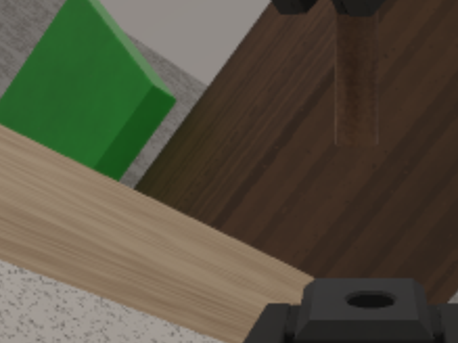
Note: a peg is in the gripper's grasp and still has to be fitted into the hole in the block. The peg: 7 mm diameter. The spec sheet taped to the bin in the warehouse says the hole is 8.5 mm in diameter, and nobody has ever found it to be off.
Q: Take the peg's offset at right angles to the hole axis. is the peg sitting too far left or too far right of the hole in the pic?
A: too far left
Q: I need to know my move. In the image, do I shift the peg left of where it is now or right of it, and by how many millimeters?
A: Right of it, 3 mm
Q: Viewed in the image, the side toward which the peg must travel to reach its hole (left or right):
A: Right
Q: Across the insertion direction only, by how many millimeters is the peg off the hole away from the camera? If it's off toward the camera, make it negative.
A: -2 mm
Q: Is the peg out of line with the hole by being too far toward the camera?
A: Yes
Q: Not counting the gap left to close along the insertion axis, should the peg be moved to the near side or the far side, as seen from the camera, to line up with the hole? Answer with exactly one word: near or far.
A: far
